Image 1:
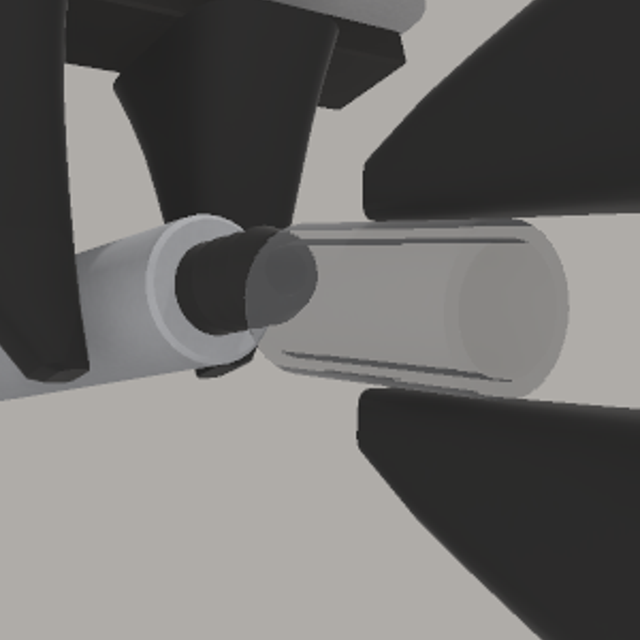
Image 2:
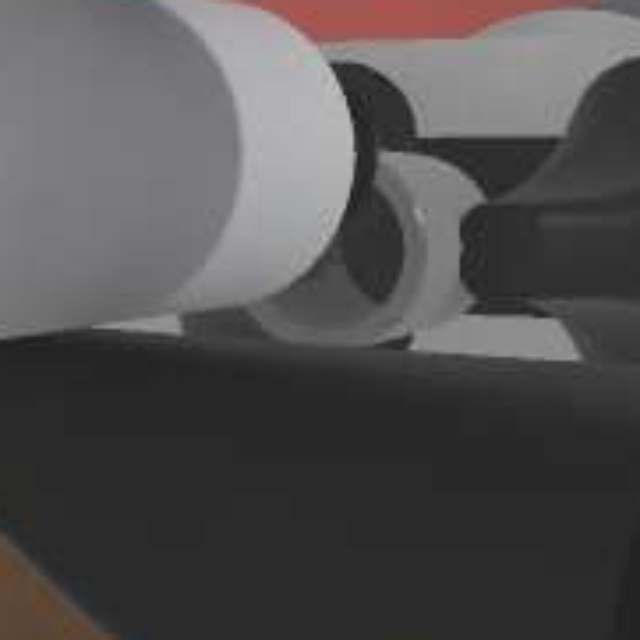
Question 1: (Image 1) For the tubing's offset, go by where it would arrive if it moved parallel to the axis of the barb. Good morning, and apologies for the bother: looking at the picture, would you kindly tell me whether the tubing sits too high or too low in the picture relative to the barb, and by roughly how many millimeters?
Too low, by 3.0 mm
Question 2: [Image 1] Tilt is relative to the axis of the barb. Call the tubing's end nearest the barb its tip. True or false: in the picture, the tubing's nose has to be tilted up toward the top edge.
False
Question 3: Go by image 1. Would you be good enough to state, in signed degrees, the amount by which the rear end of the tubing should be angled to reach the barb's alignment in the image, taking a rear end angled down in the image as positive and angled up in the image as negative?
-9°
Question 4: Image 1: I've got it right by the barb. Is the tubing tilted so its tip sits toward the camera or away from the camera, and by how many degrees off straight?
Tip away from the camera, 3°
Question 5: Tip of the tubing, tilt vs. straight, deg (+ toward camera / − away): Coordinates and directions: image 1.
-3°
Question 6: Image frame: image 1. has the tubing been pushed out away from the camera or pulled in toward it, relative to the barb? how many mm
pulled in toward the camera, 7.0 mm
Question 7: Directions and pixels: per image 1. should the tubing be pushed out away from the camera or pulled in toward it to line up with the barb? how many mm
pushed out away from the camera, 7.0 mm
